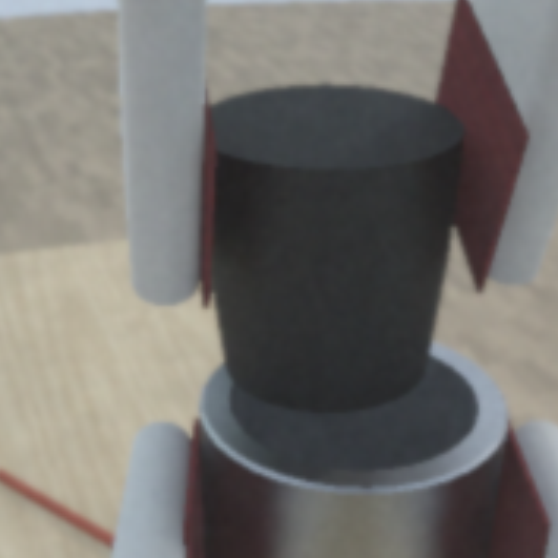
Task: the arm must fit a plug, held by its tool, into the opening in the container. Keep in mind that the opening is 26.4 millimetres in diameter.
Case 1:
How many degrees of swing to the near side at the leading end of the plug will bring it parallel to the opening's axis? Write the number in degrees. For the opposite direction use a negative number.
0
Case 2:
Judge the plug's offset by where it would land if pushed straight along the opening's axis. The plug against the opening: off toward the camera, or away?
away
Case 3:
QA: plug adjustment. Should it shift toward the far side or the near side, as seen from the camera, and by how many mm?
Near side, 8 mm
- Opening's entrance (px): [354, 398]
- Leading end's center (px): [325, 357]
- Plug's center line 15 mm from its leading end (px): [327, 233]
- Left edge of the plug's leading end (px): [224, 354]
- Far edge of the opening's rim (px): [355, 338]
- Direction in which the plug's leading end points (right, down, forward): [0.02, 0.87, 0.50]
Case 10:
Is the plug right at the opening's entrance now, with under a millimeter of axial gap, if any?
Yes
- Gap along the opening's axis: 0 mm
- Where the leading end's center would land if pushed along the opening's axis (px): [325, 360]
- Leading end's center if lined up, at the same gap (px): [354, 395]
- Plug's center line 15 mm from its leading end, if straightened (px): [329, 233]
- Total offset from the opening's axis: 8 mm
